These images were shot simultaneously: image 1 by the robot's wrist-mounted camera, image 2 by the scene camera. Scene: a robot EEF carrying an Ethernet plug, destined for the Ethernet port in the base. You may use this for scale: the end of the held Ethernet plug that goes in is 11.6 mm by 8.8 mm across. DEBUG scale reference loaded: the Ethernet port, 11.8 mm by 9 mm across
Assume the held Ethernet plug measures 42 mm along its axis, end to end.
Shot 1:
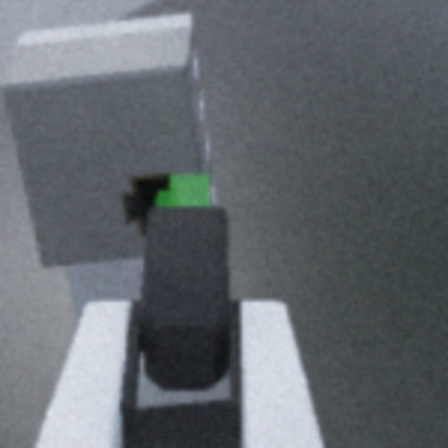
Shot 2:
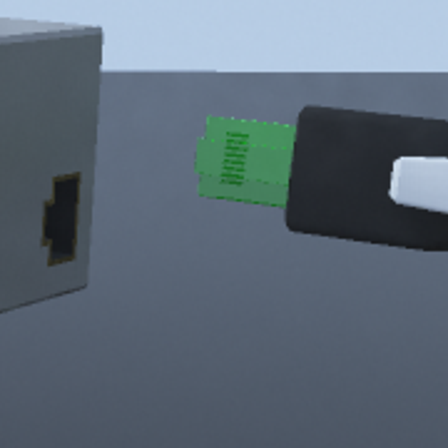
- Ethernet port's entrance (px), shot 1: (156, 204)
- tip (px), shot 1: (190, 203)
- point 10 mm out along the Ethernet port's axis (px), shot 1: (153, 233)
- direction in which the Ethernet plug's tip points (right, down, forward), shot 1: [0.00, -0.43, 0.90]
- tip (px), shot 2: (211, 156)
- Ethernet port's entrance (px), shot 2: (64, 218)
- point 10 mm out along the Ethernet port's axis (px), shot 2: (123, 227)
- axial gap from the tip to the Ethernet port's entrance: 19.1 mm
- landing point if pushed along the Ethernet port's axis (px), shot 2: (95, 142)
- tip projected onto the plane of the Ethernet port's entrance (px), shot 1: (192, 150)
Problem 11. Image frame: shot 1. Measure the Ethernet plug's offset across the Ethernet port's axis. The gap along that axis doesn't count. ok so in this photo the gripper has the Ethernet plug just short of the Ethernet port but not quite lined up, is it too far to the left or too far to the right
too far to the right
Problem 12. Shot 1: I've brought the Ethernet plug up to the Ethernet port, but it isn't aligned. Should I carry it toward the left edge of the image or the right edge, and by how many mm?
The left edge, 6.1 mm
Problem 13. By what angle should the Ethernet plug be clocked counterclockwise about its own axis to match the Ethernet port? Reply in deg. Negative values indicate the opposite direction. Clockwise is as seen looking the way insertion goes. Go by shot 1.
+7
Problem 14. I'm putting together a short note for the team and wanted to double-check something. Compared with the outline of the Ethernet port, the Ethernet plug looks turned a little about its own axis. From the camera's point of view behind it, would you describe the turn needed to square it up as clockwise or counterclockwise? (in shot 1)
Counterclockwise
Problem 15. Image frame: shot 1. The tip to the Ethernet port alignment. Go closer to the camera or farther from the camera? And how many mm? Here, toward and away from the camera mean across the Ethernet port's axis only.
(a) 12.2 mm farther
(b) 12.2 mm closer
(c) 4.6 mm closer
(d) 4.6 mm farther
a
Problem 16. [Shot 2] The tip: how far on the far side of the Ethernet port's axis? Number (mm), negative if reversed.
+6.5
